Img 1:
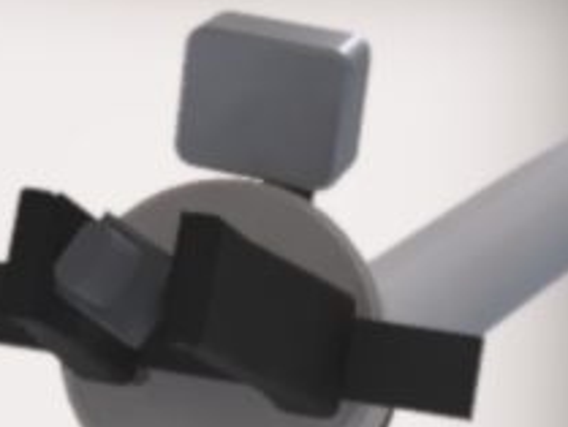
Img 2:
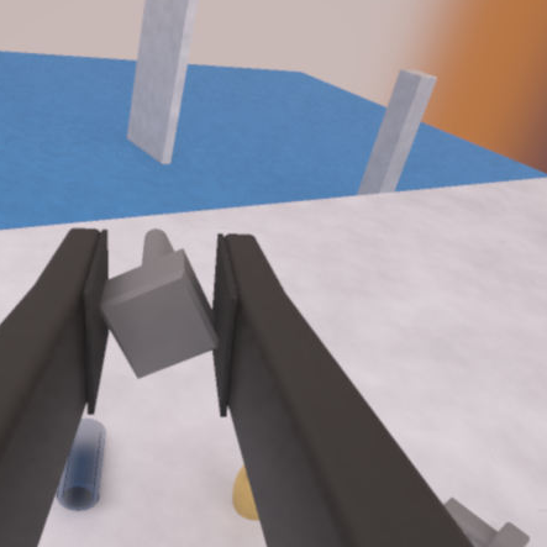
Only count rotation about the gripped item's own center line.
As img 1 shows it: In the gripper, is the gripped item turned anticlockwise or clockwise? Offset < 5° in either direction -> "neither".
clockwise
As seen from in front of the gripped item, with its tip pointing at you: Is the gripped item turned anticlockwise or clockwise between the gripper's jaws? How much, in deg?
clockwise, 26°
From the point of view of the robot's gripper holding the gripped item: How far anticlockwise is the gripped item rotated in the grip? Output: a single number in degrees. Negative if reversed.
26
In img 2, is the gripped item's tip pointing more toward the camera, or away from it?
away
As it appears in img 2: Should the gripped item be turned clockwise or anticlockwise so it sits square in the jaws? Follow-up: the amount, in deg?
clockwise, 26°
